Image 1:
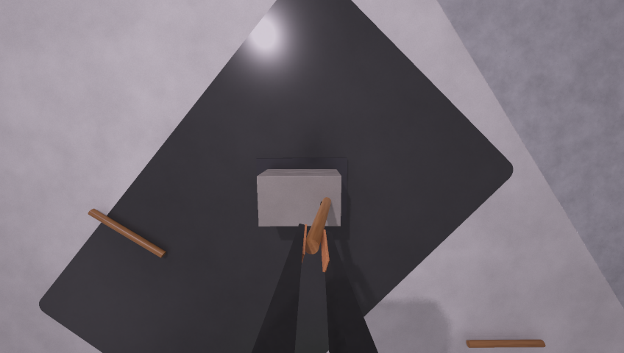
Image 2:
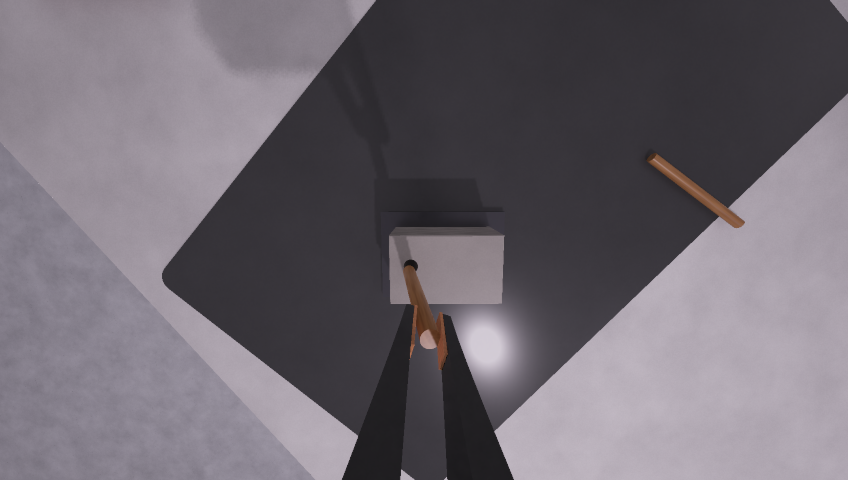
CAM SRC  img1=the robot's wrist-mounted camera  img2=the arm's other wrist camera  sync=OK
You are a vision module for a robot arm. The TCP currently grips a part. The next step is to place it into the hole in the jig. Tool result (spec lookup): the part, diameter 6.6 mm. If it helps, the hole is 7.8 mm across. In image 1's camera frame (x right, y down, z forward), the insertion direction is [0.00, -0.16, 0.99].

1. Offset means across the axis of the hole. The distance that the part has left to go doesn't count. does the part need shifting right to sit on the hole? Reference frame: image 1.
no

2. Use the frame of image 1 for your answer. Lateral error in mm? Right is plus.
1.5 mm
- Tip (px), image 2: (409, 271)

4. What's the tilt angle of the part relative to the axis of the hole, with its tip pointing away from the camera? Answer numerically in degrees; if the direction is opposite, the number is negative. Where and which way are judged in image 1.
3

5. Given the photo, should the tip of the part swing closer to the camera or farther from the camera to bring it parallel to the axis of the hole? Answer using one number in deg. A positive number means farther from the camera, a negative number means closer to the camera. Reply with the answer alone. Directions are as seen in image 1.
-3
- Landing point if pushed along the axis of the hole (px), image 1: (326, 201)
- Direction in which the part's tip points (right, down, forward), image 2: [-0.14, -0.17, 0.97]
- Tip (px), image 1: (326, 201)
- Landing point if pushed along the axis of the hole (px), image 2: (409, 271)
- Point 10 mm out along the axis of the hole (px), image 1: (326, 208)
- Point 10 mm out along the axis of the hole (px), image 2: (409, 271)
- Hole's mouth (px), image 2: (410, 266)

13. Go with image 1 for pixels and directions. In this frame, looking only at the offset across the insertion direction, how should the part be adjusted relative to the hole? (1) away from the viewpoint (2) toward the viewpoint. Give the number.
1

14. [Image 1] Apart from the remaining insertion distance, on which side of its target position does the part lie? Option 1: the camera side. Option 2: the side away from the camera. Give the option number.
1
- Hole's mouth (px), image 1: (325, 204)
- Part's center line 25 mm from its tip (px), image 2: (413, 286)
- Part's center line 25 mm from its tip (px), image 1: (323, 211)
